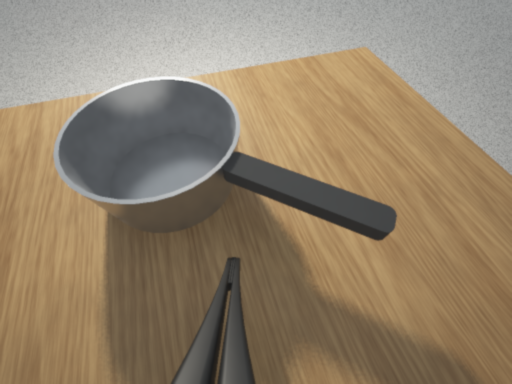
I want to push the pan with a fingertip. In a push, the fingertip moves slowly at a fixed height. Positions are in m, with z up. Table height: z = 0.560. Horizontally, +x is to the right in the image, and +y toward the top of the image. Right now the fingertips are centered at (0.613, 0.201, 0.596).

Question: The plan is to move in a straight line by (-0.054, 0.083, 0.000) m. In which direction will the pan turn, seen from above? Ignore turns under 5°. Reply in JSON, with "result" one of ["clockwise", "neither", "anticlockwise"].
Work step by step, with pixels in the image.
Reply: The push goes from (234, 260) to (179, 170).
In the image, it goes mostly up.
The center of mass is at (172, 162). Projected to the push's height, it's at (169, 155).
The push's line passes through the center of mass.
Pushing up, through the center of mass, slides it with almost no turn.
Answer: {"result": "neither"}

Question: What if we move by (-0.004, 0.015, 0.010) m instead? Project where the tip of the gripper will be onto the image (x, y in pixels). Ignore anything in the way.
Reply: (228, 235)

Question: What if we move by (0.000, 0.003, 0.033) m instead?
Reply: (230, 238)

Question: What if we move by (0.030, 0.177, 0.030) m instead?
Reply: (270, 79)

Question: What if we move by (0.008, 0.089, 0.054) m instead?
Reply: (246, 117)

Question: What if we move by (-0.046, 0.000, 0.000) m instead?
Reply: (170, 260)

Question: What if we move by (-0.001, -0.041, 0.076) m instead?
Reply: (213, 304)

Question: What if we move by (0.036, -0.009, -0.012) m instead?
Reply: (282, 277)

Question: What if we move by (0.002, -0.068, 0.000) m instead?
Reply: (231, 379)
